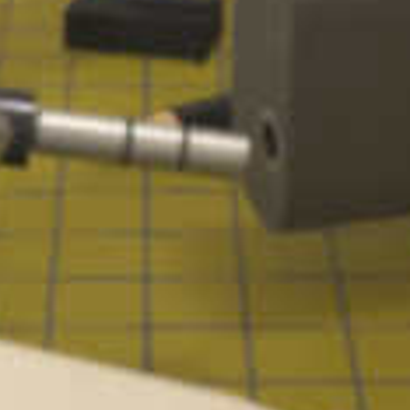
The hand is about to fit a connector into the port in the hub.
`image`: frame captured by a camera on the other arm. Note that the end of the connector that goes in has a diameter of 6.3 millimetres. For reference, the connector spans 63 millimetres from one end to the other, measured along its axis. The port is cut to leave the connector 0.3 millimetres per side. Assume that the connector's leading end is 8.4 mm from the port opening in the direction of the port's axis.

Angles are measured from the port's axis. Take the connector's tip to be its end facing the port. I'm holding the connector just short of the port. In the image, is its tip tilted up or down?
Down
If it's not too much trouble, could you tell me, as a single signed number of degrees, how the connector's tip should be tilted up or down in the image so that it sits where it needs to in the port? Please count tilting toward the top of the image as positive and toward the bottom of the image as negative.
+14°
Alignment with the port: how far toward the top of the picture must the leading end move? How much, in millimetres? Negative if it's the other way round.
2.2
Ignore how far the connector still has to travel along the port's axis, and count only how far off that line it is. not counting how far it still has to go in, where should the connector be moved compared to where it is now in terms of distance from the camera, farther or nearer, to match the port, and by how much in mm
farther, 19.3 mm
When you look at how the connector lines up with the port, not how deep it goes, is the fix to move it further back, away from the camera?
Yes
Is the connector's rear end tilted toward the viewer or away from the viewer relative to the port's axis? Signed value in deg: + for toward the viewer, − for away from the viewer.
-5
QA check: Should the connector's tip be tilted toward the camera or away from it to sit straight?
The tip should be tilted 5° away from the camera.
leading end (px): (250, 159)
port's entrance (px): (270, 140)
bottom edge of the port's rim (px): (272, 164)
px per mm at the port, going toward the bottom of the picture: 6.8
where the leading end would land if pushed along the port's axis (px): (309, 152)
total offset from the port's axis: 19.4 mm
